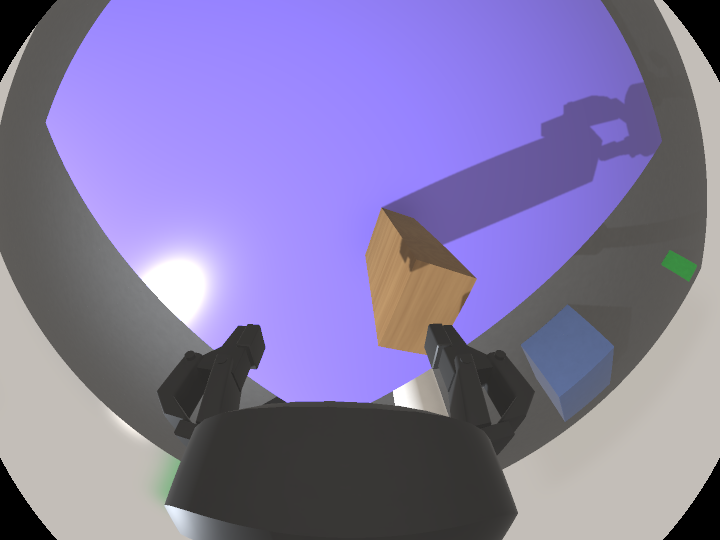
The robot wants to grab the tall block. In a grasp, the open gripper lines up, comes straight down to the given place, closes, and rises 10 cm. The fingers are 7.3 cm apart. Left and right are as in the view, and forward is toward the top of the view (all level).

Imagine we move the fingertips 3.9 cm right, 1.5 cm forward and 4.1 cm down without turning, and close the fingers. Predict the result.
It's held firmly, and lifts cleanly.

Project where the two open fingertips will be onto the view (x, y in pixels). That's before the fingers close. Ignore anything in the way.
(348, 267) and (472, 267)

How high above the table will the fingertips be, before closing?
9.6 cm

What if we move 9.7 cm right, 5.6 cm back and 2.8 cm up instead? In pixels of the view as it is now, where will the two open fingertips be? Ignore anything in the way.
(462, 441) and (559, 411)

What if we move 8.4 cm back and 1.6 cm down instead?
(297, 413) and (401, 412)

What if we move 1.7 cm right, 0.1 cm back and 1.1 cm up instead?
(294, 356) and (467, 350)

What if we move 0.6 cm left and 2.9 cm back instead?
(265, 379) and (406, 380)
